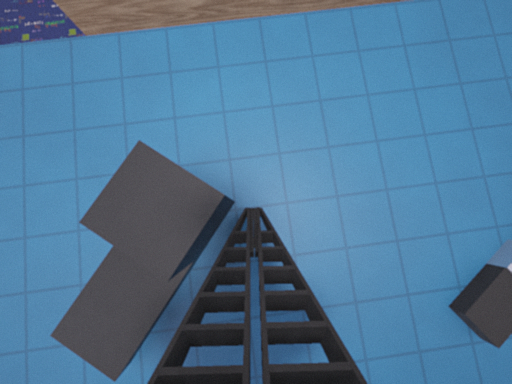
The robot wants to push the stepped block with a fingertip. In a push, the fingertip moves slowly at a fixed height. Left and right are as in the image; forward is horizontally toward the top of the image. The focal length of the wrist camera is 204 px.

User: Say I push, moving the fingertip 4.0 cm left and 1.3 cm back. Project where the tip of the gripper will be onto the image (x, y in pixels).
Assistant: [196, 228]

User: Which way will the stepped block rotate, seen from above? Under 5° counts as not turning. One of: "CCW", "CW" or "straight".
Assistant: CCW
